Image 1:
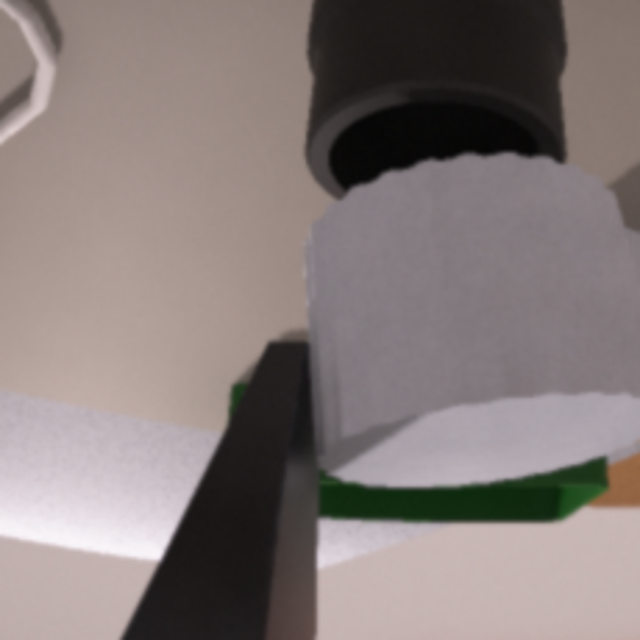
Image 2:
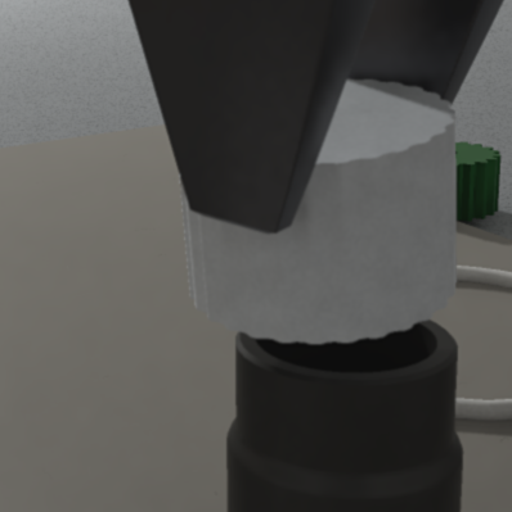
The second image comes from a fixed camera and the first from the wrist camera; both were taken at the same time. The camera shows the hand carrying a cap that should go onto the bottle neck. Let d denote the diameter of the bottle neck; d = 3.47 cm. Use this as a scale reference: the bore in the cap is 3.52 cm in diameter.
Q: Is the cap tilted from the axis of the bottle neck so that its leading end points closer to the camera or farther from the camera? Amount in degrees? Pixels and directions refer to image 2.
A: 6° farther
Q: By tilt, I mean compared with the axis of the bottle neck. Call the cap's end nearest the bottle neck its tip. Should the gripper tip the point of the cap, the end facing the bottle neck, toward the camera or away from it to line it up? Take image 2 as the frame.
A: Toward the camera
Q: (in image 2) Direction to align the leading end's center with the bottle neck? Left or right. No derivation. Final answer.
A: Right
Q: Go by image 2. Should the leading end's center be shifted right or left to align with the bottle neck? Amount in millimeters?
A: 4 mm right
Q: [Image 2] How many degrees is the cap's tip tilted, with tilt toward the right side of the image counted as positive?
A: 3°
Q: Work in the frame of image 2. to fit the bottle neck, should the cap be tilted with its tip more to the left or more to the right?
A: left
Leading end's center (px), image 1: [463, 242]
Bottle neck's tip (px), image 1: [435, 166]
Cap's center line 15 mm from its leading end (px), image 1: [479, 352]
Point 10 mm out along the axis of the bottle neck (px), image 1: [435, 233]
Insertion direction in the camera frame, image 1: [0.00, -0.86, 0.51]
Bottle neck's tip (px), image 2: [344, 337]
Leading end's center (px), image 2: [319, 282]
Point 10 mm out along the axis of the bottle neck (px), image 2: [345, 278]
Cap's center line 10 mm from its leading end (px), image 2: [317, 223]
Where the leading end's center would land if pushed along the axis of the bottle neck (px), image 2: [319, 341]
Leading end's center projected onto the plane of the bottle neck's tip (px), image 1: [462, 177]
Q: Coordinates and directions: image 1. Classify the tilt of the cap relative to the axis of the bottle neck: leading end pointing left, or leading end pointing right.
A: Left
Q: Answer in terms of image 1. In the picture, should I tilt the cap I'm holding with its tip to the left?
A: No
